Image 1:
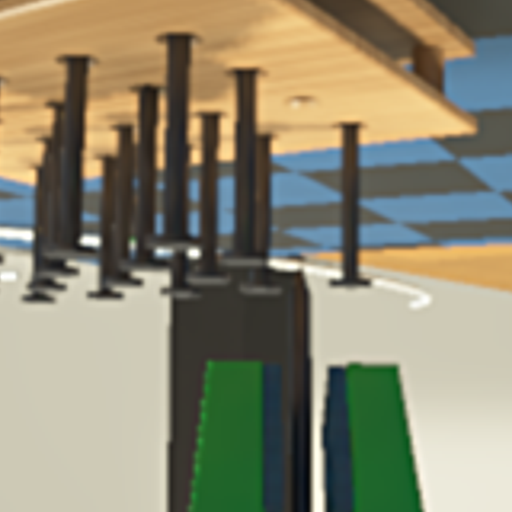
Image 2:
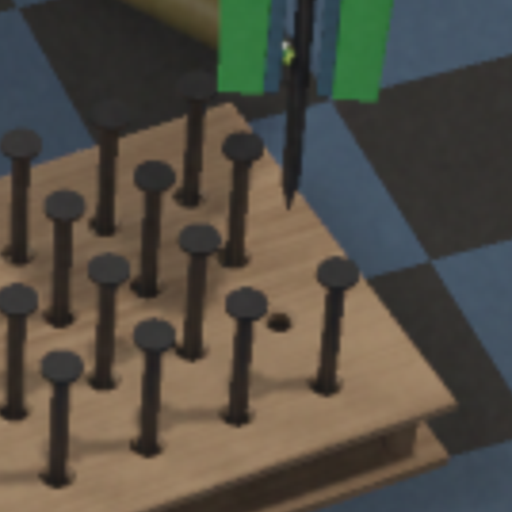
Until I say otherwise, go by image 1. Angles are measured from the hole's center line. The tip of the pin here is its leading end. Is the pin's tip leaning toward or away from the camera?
It's leaning away from the camera.
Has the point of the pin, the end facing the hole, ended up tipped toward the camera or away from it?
Away from it
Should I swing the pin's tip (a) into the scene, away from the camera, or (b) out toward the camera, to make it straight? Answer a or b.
b
